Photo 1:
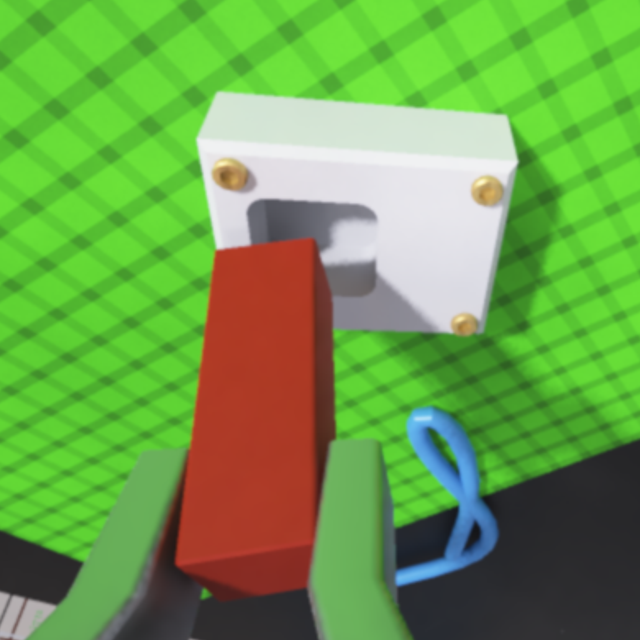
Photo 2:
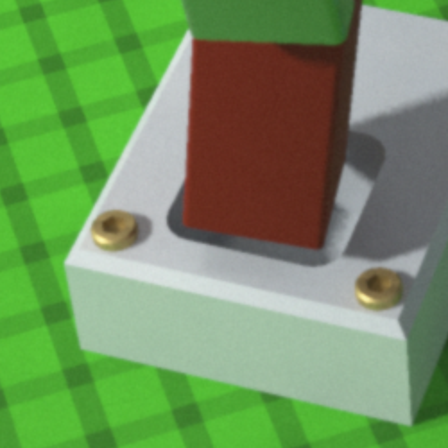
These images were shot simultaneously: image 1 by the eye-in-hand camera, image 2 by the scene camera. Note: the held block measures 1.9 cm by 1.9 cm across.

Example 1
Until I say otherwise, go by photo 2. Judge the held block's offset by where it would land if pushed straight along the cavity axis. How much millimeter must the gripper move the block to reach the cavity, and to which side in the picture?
1.7 mm to the right
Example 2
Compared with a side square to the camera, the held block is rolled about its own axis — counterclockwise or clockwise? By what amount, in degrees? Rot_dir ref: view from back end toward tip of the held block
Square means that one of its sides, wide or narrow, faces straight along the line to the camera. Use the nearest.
7.7° clockwise
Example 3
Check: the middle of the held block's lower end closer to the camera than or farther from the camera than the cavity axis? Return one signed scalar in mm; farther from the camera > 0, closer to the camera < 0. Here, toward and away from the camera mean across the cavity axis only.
-6.8
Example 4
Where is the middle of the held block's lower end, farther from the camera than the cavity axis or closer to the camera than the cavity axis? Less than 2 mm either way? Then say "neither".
Closer
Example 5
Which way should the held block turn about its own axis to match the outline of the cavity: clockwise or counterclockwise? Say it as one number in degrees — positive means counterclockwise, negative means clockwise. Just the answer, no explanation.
-9.0
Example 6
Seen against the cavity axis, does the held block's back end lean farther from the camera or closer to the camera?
Farther
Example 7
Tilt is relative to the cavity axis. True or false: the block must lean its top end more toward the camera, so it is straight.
True
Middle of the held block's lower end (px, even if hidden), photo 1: (277, 274)
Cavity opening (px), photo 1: (314, 251)
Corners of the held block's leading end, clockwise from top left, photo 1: (216, 249), (313, 237), (330, 296), (244, 308)
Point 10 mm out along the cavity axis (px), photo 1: (310, 283)
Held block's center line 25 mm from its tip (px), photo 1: (272, 379)
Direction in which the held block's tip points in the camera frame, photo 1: [-0.16, -0.77, 0.62]
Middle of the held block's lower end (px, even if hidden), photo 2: (265, 192)
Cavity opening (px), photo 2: (276, 185)
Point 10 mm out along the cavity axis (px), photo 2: (271, 135)
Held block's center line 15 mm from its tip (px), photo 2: (271, 110)
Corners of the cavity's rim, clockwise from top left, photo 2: (222, 104), (393, 139), (334, 272), (157, 233)
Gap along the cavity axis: 6.2 mm
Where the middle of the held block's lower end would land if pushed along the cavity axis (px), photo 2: (268, 223)
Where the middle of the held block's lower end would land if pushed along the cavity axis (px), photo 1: (281, 254)
